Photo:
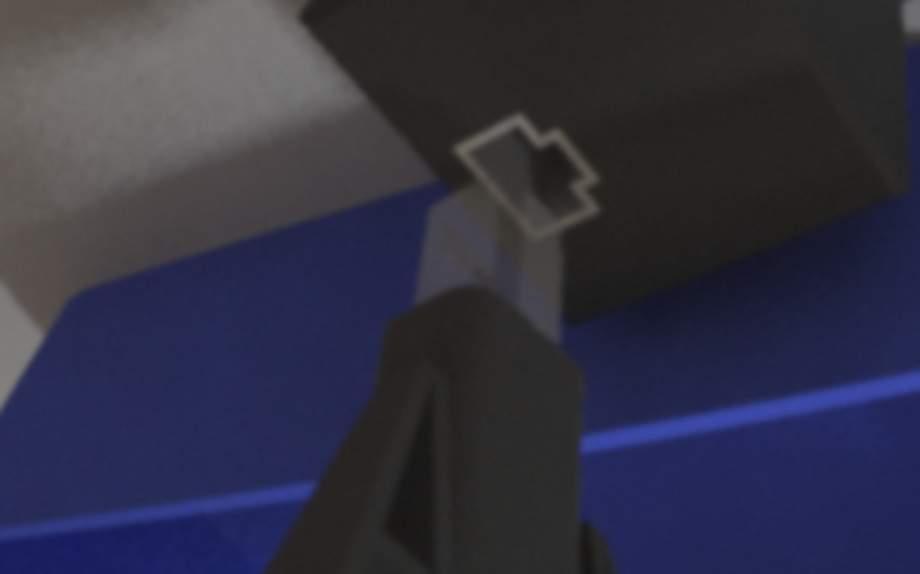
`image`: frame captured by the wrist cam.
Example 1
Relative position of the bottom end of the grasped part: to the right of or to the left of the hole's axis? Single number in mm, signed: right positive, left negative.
-1.2
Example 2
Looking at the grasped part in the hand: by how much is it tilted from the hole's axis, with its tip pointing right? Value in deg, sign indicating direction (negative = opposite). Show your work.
Tip at [497, 228]
30 mm back along its center line: [470, 498]
If it were straight, that would be at [410, 478]
The difference has a component of 63.6 px right
At about 12.96 px/mm, that's 63.6 / 12.96 = 4.9 mm
Its back end leans asin(4.9 / 30) = 9° that way, so its tip points left
Answer: -9
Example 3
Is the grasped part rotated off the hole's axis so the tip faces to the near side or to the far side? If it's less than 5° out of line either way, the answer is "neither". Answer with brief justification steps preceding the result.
If it were straight, the grasped part would be seen about 43° from end-on
It's seen about 44° from end-on
Its back end leans 44 - 43 = 1° to the far side, so its tip points to the near side
Answer: neither
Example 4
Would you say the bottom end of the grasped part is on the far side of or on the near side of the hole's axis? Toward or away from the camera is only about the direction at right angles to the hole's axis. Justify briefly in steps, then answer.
Tip at [497, 228], hole at [527, 179]
Gap along the axis ≈ 13.1 mm
Pushed straight in, it lands at [527, 144]
Its miss has a component of 33.1 px to the near side
Scale that way ≈ 7.59 px/mm
Offset = 33.1 / 7.59 = 4.4 mm
Answer: near side
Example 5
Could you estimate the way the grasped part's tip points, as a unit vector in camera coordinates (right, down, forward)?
[0.03, -0.71, 0.70]
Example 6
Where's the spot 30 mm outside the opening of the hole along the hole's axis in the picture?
[454, 393]
